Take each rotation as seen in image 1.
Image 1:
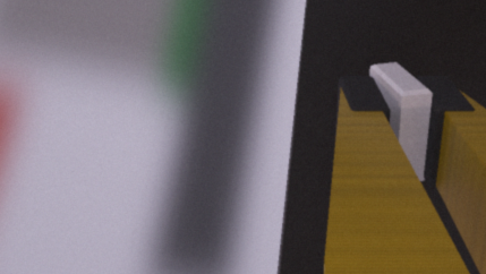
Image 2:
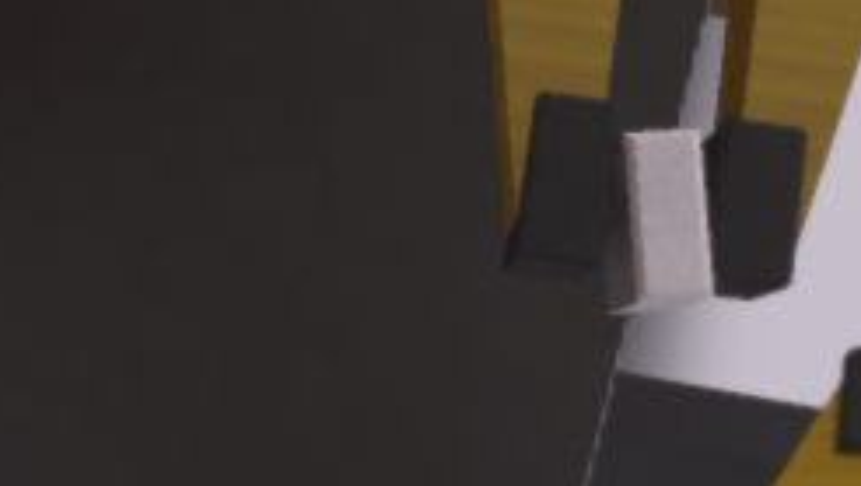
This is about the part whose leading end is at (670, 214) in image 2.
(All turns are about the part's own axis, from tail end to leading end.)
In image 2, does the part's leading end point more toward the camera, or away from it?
Toward

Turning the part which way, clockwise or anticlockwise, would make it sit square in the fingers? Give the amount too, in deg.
Clockwise, 11.8 degrees

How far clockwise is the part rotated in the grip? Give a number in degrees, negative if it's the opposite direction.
-11.8
